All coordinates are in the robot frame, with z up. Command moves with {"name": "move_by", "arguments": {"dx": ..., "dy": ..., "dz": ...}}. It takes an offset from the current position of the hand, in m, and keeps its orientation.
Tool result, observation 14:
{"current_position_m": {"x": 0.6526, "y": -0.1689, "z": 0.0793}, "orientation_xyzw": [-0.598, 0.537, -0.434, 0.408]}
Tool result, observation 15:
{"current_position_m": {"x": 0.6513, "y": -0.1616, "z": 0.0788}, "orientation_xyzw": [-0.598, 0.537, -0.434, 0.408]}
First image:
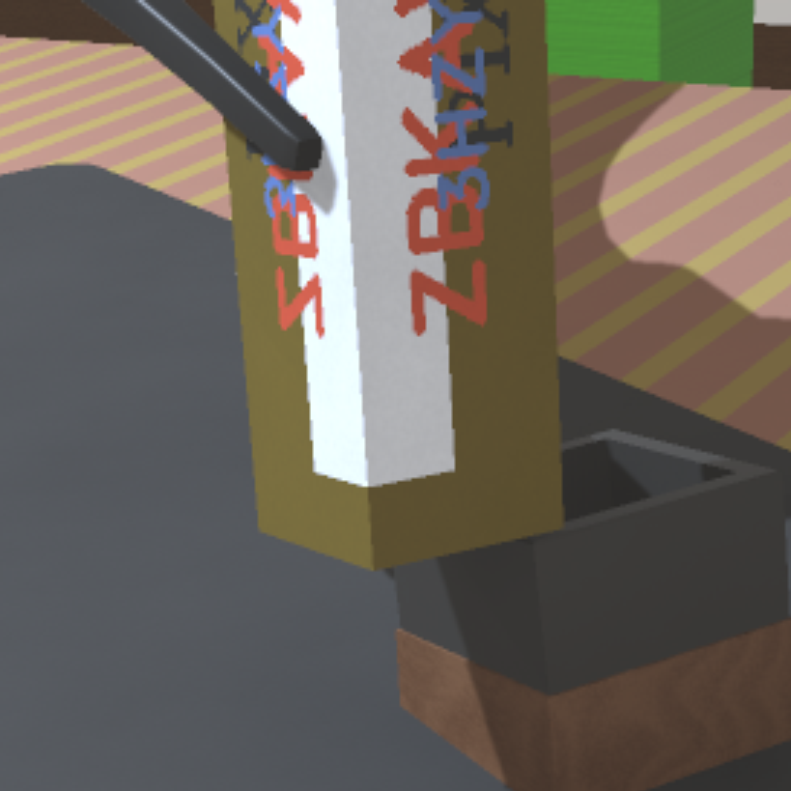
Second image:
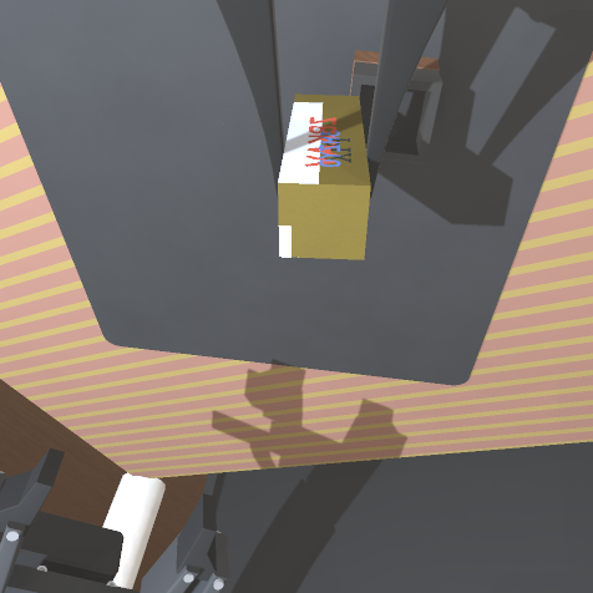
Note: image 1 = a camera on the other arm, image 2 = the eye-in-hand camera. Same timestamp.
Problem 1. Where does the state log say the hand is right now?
{"x": 0.6513, "y": -0.1616, "z": 0.0788}
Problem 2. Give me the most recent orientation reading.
[-0.598, 0.537, -0.434, 0.408]
